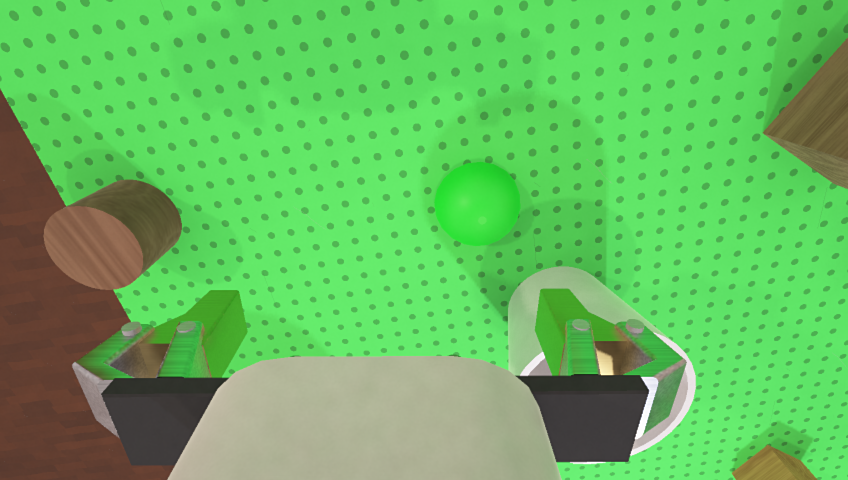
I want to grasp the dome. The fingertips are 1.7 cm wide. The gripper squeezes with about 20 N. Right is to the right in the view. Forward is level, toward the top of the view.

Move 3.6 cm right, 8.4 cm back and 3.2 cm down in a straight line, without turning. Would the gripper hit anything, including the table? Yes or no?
No
